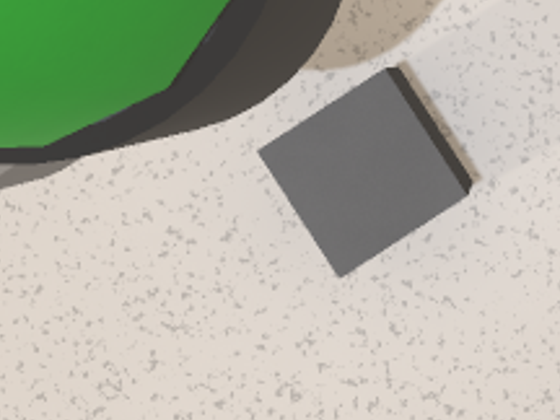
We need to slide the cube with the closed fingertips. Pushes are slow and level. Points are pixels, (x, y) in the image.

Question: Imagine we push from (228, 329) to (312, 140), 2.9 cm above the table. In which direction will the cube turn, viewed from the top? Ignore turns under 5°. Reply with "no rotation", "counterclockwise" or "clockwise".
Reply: clockwise
